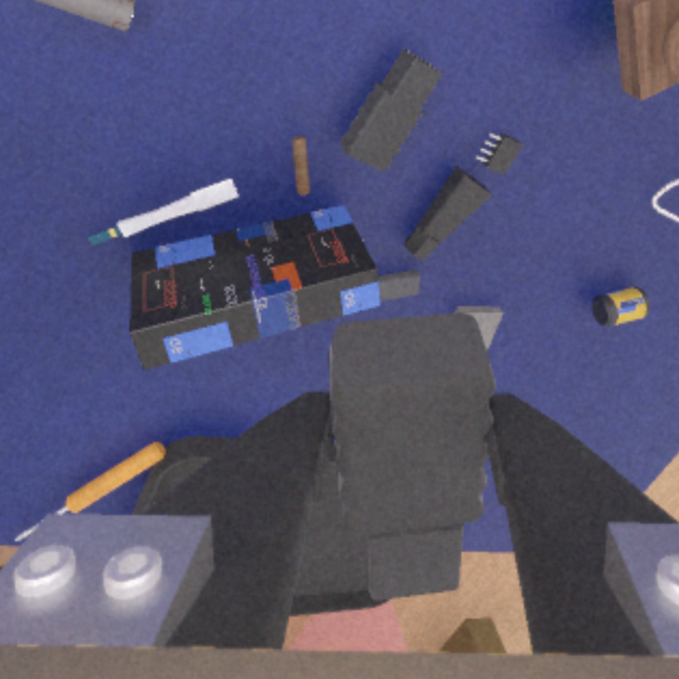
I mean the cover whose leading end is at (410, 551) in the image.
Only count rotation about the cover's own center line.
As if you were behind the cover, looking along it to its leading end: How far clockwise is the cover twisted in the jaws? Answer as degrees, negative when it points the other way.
-7.4
